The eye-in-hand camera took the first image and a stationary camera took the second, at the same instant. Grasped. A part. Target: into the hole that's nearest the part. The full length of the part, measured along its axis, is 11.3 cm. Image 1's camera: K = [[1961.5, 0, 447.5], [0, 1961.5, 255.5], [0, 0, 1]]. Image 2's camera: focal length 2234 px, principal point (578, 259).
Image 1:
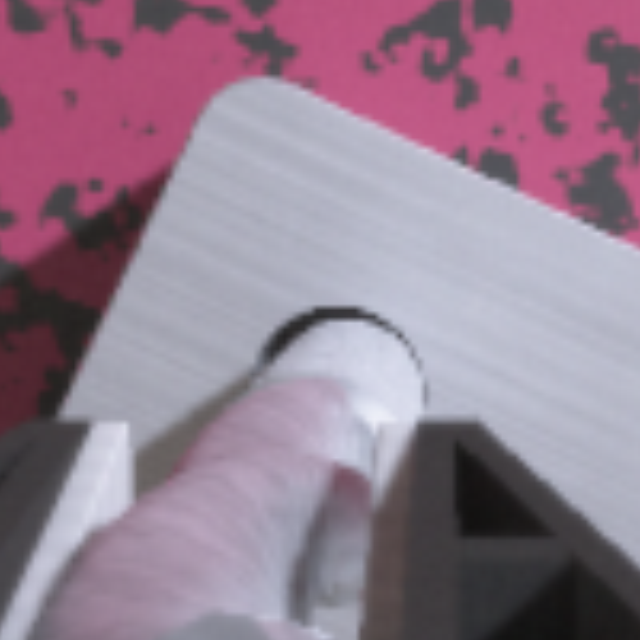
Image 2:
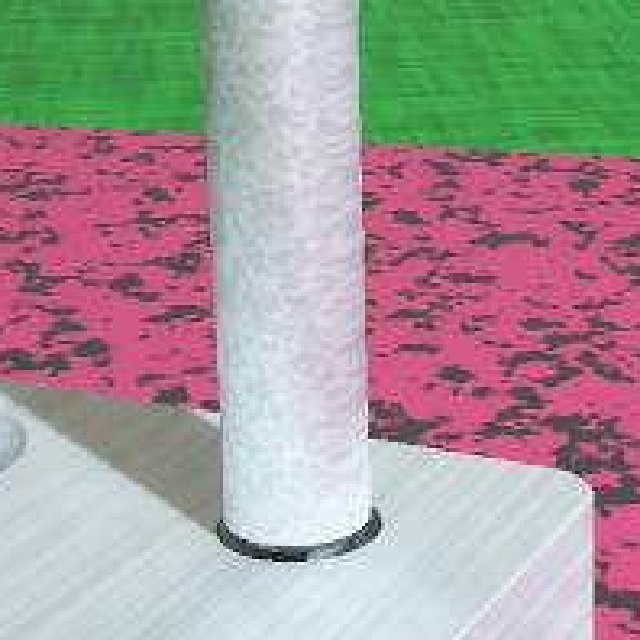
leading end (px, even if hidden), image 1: (347, 394)
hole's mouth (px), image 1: (337, 393)
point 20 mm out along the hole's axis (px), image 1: (321, 421)
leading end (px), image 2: (298, 528)
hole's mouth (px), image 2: (299, 525)
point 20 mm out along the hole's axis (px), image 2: (291, 314)
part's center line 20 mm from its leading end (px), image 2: (290, 316)
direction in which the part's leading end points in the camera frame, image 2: [0.00, 0.95, 0.31]
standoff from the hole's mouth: 0 mm
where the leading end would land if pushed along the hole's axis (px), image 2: (298, 529)
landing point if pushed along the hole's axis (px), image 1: (347, 393)
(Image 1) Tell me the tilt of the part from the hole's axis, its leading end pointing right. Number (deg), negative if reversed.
0
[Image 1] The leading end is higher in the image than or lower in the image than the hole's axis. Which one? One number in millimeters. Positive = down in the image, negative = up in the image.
0
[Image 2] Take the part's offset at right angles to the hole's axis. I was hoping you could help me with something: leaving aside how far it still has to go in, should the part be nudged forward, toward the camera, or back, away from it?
back
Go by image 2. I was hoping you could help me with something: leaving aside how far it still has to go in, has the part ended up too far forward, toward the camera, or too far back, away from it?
forward
